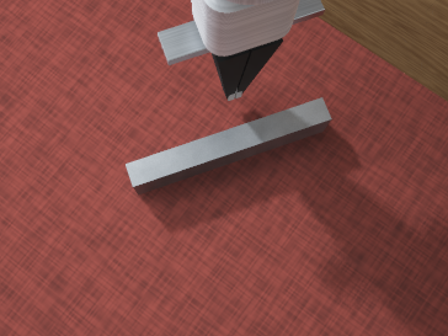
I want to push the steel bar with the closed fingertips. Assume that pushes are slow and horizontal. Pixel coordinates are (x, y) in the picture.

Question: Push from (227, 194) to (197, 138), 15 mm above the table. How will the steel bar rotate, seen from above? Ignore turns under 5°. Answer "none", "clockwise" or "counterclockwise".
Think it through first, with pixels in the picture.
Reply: In the picture, it goes mostly up.
The center of mass is at (228, 147).
The push's line passes left of the center of mass.
Pushing up, left of the center of mass, turns it clockwise.
Answer: clockwise
